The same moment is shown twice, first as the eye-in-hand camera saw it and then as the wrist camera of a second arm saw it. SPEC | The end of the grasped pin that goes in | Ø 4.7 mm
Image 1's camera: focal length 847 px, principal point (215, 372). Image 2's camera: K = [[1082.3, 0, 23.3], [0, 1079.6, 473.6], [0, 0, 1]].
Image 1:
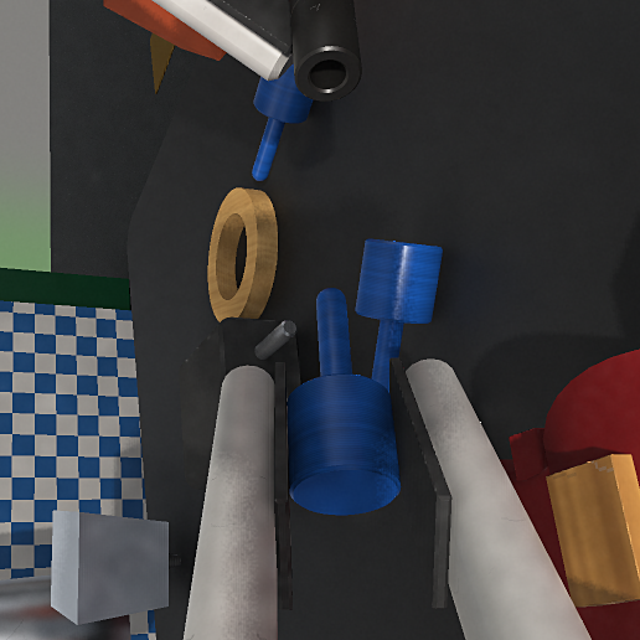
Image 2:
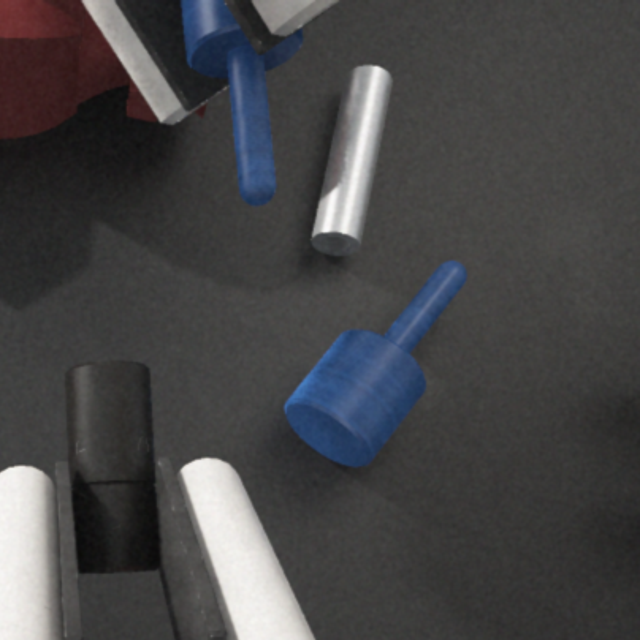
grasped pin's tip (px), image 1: (330, 291)
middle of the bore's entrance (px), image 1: (328, 76)
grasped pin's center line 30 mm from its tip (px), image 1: (342, 458)
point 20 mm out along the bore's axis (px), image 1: (337, 174)
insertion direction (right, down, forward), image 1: [0.01, -0.85, 0.52]
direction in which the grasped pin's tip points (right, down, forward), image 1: [0.02, -0.83, 0.56]
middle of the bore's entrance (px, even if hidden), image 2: (107, 369)
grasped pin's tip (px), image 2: (259, 204)
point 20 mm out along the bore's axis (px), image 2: (99, 206)
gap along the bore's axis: 22.7 mm
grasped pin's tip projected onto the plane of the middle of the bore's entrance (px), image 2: (270, 377)
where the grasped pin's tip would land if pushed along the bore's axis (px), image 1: (322, 185)
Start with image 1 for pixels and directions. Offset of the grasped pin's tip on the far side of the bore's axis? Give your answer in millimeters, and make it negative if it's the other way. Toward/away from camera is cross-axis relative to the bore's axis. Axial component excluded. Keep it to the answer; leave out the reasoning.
22.9
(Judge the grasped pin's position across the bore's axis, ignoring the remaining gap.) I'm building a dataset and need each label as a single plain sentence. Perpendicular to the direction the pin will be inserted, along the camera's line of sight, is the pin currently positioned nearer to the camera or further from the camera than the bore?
It is positioned further from the camera.
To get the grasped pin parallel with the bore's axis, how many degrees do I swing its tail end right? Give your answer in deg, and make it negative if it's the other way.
0
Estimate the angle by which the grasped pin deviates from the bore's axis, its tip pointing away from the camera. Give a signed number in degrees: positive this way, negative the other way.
2
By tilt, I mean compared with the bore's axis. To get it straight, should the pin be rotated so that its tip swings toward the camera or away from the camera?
Toward the camera
